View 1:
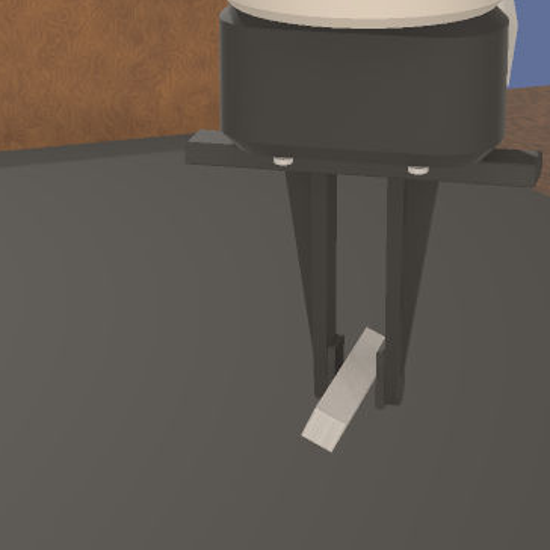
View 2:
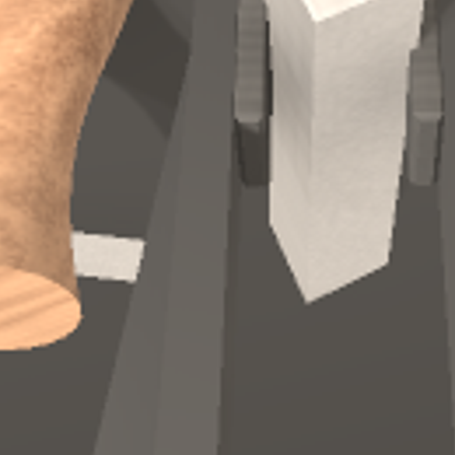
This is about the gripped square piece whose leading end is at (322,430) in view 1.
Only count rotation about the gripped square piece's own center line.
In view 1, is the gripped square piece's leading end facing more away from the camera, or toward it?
Toward

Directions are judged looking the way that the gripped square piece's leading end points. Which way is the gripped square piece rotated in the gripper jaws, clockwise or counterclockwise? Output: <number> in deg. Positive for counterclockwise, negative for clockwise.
25

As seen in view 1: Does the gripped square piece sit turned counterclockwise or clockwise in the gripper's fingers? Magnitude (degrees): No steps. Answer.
25 degrees clockwise
